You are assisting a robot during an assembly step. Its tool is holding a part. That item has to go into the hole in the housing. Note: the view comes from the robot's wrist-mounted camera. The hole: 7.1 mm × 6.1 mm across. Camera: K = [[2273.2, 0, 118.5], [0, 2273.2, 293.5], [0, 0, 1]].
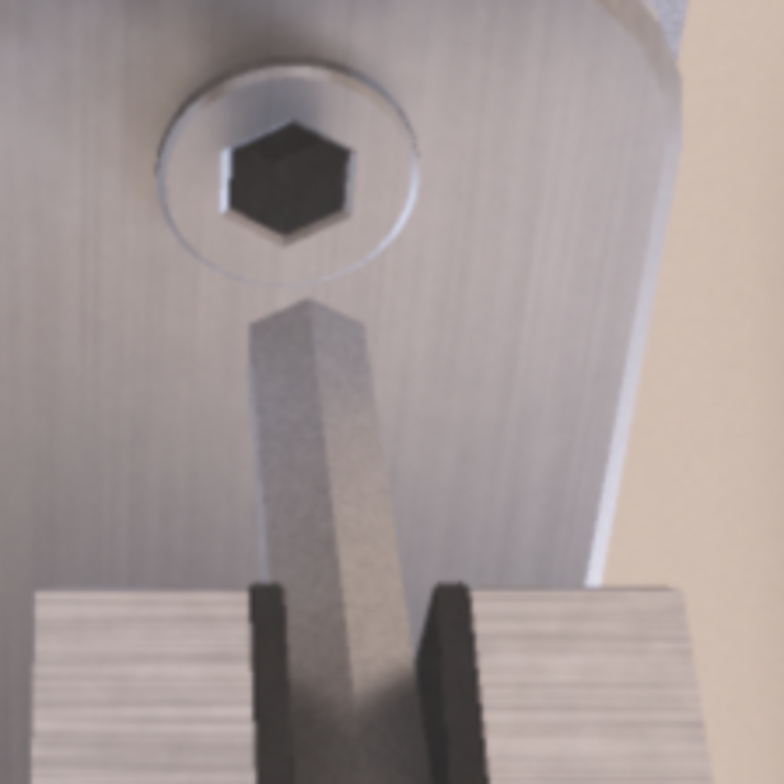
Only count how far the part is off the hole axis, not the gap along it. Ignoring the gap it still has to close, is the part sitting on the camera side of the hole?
No
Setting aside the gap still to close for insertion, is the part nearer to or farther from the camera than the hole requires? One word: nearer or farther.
farther
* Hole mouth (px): x=288, y=184
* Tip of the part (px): x=304, y=345
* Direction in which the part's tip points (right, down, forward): [0.00, -0.58, 0.81]
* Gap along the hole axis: 9.2 mm
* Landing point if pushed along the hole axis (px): x=293, y=239
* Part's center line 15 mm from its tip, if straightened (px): x=327, y=552
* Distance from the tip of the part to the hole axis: 3.5 mm
